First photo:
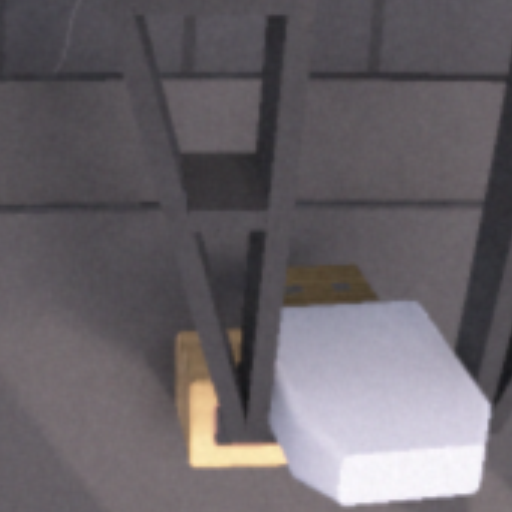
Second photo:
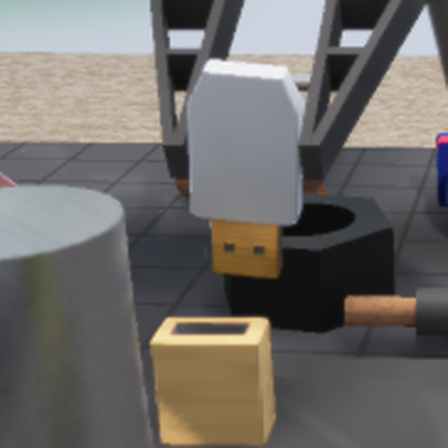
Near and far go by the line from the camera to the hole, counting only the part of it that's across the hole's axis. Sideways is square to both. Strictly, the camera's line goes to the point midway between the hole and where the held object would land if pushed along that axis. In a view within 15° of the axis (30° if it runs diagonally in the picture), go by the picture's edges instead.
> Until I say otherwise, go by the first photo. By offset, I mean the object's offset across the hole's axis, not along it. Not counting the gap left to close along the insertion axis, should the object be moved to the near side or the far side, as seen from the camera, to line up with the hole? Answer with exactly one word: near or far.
far
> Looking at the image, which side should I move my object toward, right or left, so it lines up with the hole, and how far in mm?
Left, 10 mm
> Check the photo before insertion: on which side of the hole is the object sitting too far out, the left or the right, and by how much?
The right, 10 mm
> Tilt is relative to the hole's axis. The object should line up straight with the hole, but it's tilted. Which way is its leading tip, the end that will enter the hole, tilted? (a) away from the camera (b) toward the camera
b
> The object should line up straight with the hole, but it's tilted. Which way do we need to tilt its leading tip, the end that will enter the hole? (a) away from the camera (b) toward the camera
a
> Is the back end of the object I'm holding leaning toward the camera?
No.
